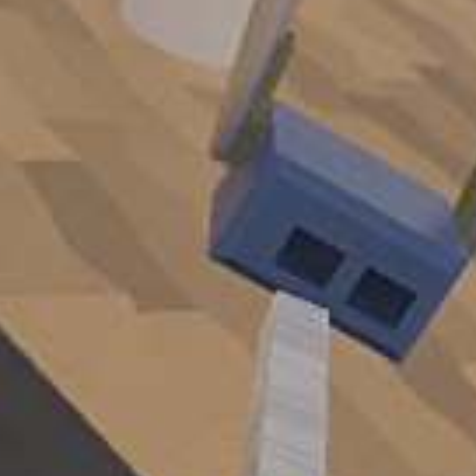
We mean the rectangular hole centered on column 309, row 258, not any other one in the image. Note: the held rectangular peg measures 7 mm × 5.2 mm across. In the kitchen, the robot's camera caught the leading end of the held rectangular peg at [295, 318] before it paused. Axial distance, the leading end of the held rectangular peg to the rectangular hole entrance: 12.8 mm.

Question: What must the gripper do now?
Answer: Swing the held rectangular peg's back end 2° to the right, pivoting on its leading end. Roll it 7° clockwise, as seen from its back end. Move the held rectangular peg 2 mm to the right and 3 mm toward the viewer. Then slide it straight in.
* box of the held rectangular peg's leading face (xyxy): [261, 289, 329, 346]
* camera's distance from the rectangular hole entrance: 24.1 cm
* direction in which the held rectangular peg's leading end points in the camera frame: [0.03, -0.24, 0.97]
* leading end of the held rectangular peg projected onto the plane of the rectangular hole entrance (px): [293, 282]
